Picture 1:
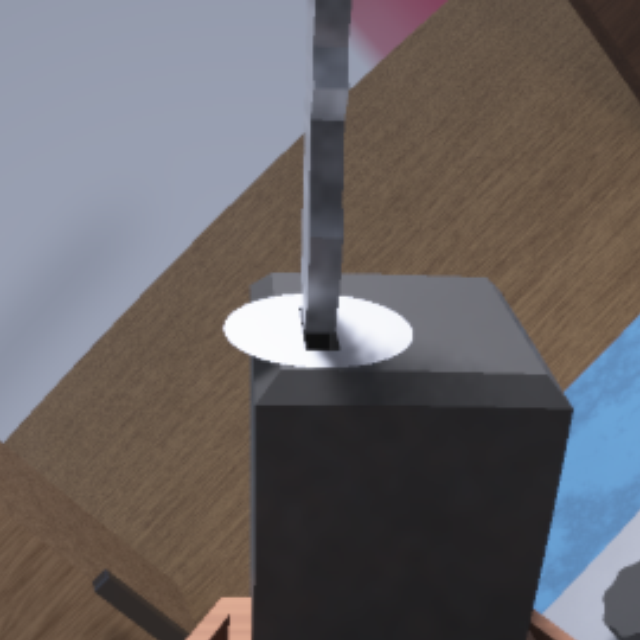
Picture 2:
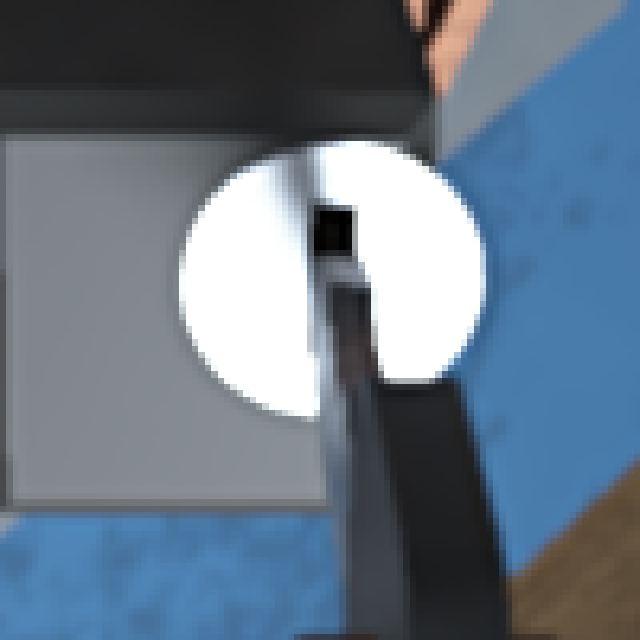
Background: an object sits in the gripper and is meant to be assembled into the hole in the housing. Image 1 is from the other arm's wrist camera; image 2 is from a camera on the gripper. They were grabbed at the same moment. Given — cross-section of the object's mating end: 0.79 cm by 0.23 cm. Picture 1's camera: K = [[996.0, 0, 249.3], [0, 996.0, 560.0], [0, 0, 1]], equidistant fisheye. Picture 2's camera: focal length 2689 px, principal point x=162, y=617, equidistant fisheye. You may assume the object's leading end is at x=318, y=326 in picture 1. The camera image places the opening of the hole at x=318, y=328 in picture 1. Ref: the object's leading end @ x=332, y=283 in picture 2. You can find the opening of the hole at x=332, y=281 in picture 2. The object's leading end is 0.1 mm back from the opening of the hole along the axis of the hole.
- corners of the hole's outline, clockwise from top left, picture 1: x=298, y=307, x=330, y=307, x=340, y=351, x=305, y=350
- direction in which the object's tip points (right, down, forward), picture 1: [0.00, 0.80, 0.59]
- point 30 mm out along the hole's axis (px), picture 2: x=394, y=613
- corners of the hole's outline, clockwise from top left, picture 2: x=309, y=202, x=362, y=202, x=355, y=359, x=303, y=359
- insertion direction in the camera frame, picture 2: [-0.02, -0.53, 0.85]
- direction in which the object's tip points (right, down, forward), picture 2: [-0.02, -0.53, 0.85]
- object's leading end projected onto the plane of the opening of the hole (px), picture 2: x=332, y=281
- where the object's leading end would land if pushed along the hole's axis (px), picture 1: x=318, y=328
